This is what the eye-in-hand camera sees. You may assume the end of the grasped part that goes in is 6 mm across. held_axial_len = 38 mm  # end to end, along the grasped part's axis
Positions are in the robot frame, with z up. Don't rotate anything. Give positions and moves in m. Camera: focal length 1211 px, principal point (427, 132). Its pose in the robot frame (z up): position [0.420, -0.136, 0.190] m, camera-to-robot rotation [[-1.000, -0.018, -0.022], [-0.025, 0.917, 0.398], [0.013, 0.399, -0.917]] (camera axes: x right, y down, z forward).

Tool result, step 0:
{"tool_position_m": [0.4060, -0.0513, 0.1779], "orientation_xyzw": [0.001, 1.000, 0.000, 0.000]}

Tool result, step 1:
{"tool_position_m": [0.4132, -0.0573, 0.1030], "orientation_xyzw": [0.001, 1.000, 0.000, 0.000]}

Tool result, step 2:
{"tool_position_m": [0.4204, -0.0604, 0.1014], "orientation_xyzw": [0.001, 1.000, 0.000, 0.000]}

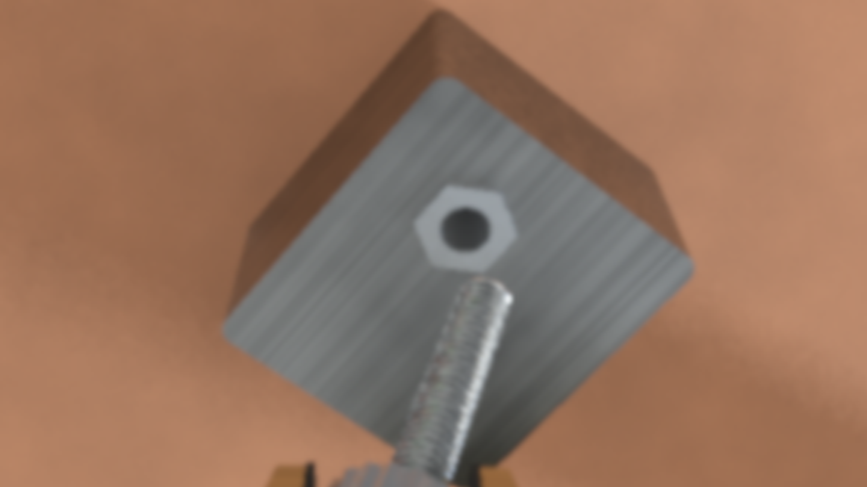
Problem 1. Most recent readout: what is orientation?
[0.001, 1.000, 0.000, 0.000]
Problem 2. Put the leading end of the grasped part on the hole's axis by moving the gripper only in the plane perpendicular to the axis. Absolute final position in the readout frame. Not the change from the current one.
[0.4205, -0.0478, 0.1014]
